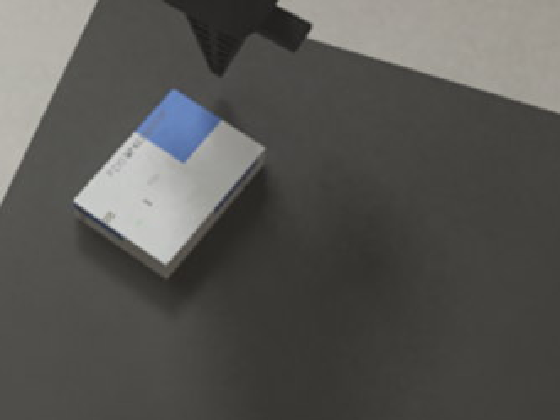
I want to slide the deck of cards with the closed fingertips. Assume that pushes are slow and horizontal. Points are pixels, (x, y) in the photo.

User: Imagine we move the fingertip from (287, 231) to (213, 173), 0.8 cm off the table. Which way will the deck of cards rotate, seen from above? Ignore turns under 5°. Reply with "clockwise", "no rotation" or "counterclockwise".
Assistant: counterclockwise
